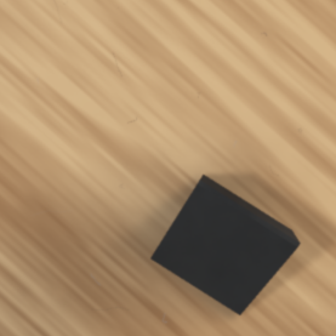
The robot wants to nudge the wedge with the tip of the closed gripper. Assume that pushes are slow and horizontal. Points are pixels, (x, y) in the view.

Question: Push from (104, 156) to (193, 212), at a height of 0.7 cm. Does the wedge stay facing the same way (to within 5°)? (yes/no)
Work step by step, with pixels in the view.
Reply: In the view, it goes mostly right.
The center of mass is at (228, 236).
The push's line passes through the center of mass.
Pushing right, through the center of mass, slides it with almost no turn.
Answer: yes
